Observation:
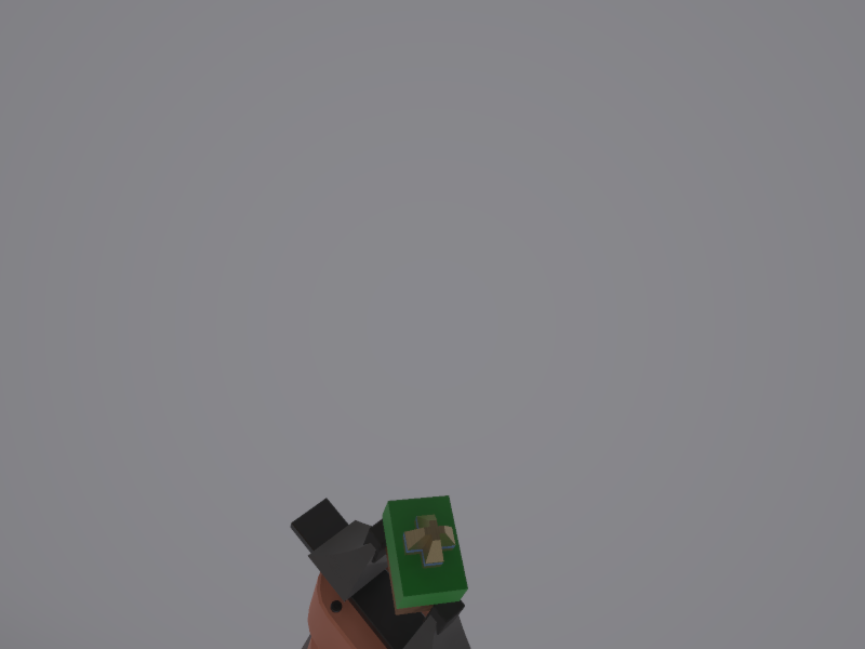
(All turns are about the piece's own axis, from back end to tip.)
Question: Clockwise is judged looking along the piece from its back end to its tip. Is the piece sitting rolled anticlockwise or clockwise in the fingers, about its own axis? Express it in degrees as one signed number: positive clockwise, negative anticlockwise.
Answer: -32
